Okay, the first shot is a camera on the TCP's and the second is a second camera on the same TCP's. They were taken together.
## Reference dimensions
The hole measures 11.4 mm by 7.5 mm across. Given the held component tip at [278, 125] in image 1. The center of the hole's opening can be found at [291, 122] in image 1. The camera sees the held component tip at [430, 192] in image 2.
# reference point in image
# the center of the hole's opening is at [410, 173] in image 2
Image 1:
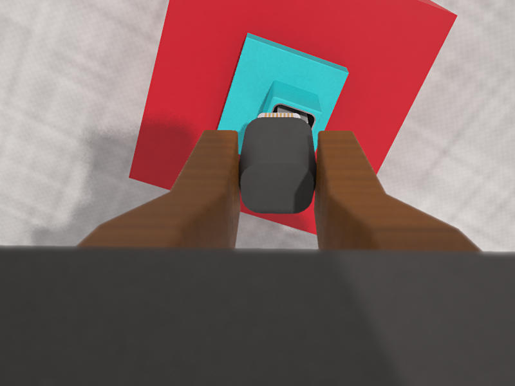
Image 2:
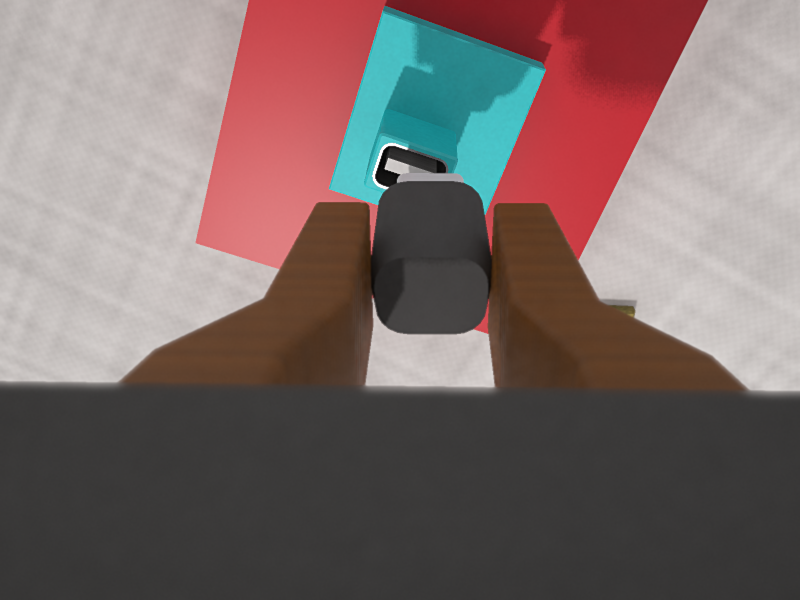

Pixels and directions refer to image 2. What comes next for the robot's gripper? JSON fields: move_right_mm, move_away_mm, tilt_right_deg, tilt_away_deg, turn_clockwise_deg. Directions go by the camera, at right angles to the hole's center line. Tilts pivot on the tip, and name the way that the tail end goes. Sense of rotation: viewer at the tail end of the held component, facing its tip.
{"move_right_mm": -3.5, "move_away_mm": -1.1, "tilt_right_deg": -1, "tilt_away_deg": -1, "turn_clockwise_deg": 19}
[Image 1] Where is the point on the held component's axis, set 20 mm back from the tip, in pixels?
[277, 157]
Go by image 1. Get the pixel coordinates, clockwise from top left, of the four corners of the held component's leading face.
[257, 112], [300, 112], [299, 138], [257, 138]
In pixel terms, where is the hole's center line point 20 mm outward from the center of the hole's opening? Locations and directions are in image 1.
[293, 152]
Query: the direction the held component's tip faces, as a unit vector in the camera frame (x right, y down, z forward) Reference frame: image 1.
[0.04, -0.48, 0.87]
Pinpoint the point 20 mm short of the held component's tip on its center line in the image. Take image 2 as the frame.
[430, 244]
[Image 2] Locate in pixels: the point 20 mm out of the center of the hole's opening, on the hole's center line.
[406, 218]
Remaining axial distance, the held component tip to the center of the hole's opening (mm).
6.1 mm
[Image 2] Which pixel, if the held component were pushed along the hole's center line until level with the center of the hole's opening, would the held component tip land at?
[430, 180]
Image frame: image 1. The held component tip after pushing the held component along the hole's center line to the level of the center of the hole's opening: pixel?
[278, 117]
